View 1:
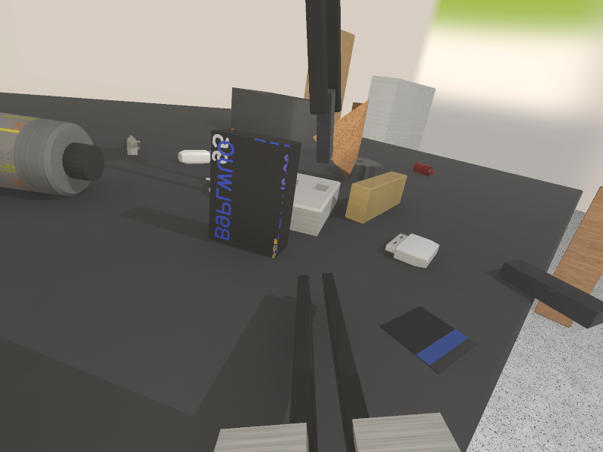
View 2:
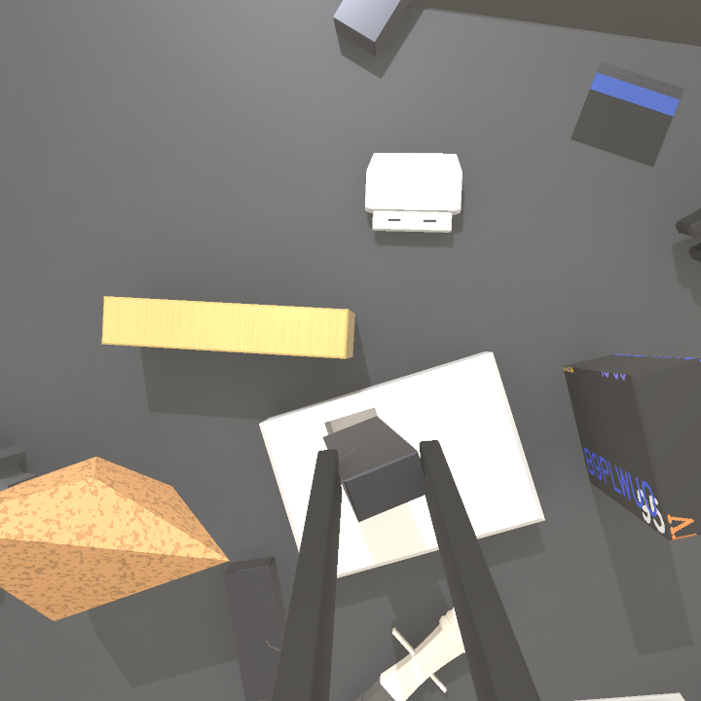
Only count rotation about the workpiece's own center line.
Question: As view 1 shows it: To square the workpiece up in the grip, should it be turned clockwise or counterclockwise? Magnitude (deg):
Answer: Clockwise, 15°
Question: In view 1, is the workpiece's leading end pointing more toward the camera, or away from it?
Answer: Away
